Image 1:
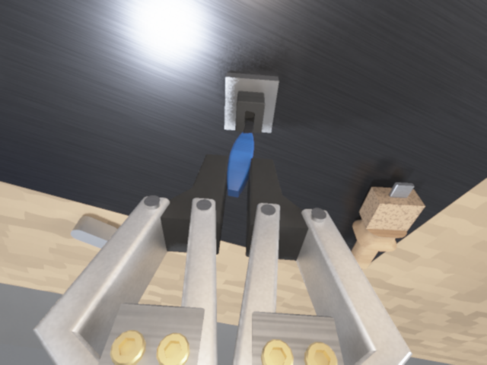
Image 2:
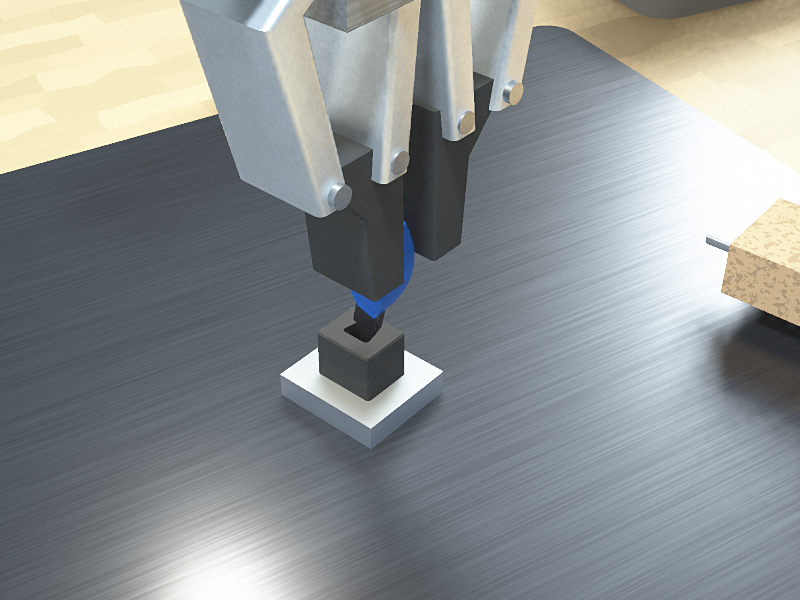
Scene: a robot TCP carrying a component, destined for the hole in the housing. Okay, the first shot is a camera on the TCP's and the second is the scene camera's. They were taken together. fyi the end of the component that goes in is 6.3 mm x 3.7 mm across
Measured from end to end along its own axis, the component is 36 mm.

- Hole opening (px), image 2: (360, 331)
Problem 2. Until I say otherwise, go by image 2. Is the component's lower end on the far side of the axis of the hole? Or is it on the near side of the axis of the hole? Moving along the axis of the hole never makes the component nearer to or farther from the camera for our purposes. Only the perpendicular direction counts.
Near side
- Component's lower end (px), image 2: (368, 323)
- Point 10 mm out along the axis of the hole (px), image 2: (360, 295)
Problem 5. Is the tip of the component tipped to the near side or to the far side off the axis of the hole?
Far side
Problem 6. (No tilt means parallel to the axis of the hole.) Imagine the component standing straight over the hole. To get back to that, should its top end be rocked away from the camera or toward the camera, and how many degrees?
Away from the camera, 18 degrees.
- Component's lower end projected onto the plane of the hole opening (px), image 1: (250, 122)
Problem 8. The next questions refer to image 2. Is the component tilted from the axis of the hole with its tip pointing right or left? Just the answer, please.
Left
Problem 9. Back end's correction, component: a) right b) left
b
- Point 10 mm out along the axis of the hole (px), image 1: (249, 129)
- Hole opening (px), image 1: (249, 118)
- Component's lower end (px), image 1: (249, 125)
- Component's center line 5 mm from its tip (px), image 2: (371, 310)
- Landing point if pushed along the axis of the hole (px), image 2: (368, 334)
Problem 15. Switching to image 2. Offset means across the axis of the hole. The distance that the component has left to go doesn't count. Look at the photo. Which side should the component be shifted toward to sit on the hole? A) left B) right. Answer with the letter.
A
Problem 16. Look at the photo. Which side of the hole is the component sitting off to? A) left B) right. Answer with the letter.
B
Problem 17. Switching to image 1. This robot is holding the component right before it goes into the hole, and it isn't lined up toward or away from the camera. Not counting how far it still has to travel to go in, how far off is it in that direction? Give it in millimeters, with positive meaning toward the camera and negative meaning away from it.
-1.9 mm
